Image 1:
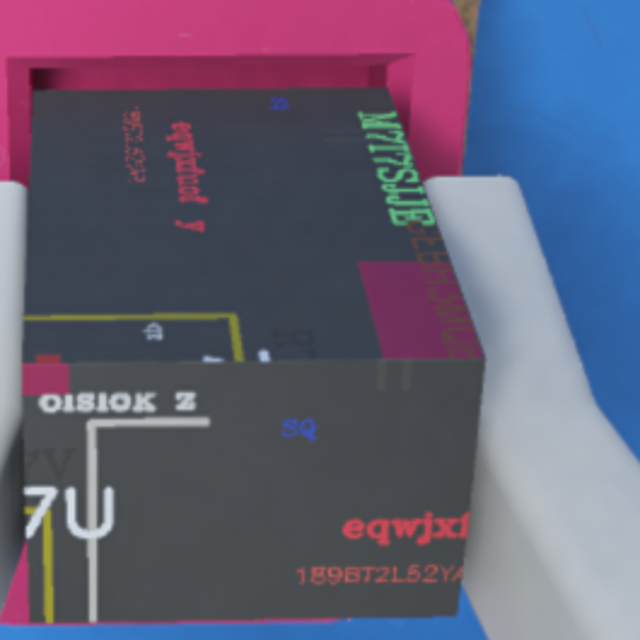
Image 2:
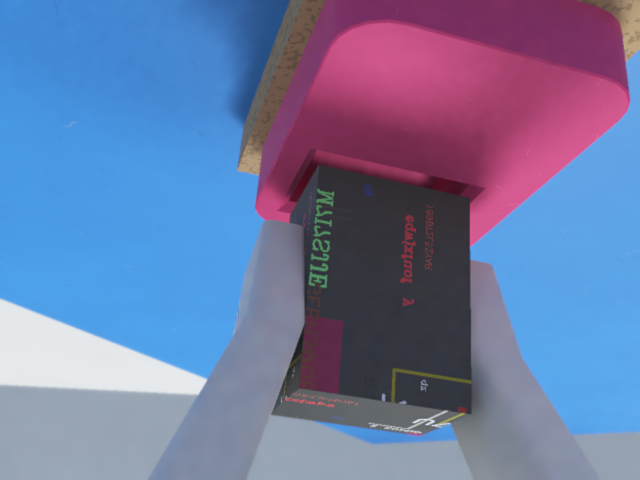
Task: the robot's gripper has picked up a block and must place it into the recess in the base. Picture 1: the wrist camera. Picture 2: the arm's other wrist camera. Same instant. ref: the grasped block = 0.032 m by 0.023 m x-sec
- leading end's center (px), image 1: [207, 200]
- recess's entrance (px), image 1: [207, 192]
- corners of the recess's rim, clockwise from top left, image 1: [28, 77], [391, 73], [374, 299], [34, 303]
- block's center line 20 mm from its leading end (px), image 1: [223, 315]
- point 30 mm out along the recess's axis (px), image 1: [232, 372]
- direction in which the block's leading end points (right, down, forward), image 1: [-0.02, -0.46, 0.89]
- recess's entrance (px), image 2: [376, 200]
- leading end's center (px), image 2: [376, 206]
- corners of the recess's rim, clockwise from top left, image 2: [317, 155], [472, 190], [425, 237], [287, 208]
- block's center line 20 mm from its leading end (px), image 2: [371, 294]
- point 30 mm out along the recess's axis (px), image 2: [369, 334]
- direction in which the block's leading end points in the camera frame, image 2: [0.08, -0.90, 0.43]
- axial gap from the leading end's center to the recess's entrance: 1.5 mm
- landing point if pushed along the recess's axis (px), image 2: [376, 199]
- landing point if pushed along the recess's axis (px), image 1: [206, 192]
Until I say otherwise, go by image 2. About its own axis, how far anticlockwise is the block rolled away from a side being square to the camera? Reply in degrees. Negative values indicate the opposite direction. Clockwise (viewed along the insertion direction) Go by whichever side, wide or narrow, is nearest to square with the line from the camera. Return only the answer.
-19
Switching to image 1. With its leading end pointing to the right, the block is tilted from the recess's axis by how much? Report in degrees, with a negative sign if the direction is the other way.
0
